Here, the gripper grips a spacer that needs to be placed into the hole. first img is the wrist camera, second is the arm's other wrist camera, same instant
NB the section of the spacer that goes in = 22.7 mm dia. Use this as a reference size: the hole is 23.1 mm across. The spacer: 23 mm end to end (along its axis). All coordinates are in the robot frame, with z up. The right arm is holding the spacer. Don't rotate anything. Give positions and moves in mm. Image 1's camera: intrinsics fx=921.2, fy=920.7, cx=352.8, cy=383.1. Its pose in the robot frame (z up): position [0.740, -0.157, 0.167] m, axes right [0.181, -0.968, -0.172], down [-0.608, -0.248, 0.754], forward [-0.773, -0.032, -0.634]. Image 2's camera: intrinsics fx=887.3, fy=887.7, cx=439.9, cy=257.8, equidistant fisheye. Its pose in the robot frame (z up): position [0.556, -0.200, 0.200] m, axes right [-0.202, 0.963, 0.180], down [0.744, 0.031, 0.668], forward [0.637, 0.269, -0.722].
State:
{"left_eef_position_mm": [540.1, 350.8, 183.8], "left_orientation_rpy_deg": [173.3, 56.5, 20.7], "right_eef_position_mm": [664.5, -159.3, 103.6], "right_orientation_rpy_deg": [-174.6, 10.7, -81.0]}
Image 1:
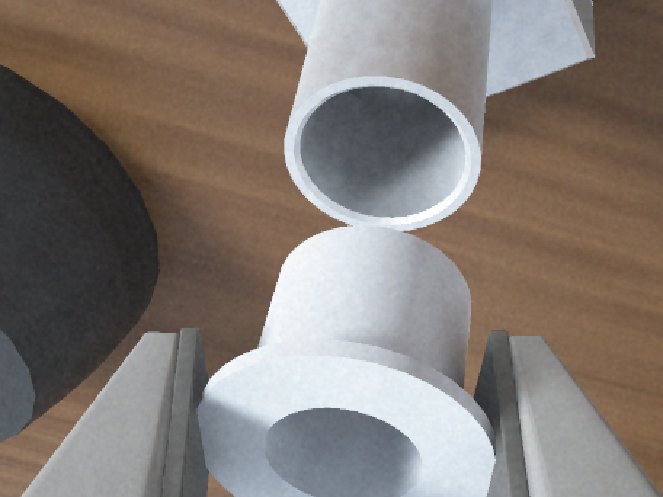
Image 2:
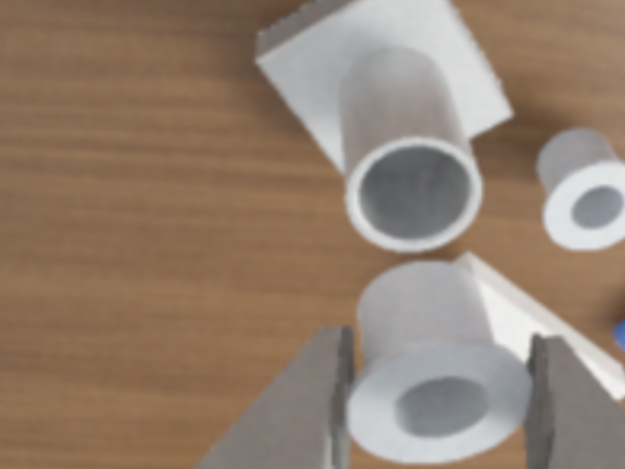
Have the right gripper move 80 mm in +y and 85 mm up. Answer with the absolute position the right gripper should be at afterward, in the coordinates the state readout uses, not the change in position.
[664.5, -79.3, 188.6]
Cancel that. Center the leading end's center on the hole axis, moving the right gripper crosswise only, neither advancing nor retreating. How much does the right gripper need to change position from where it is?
[-4.4, 1.4, -0.2]
